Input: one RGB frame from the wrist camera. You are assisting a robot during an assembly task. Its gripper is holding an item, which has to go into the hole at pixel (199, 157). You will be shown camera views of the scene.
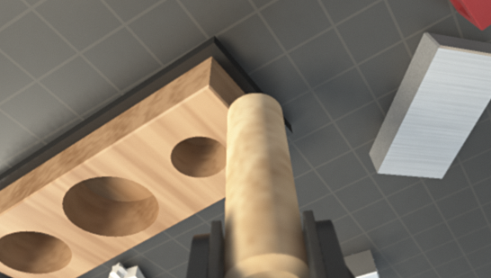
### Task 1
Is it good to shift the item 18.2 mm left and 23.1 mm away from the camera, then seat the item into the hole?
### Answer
Yes. It's already straight, so go ahead.
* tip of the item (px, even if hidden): [254, 111]
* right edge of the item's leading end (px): [275, 111]
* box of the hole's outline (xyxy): [170, 136, 228, 177]
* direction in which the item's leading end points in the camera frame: [-0.11, -0.50, 0.86]
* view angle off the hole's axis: 45 deg
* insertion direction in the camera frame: [-0.11, -0.50, 0.86]
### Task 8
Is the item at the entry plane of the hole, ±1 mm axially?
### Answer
no
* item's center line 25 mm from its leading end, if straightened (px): [259, 169]
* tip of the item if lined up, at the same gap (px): [199, 163]
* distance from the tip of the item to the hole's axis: 29.4 mm
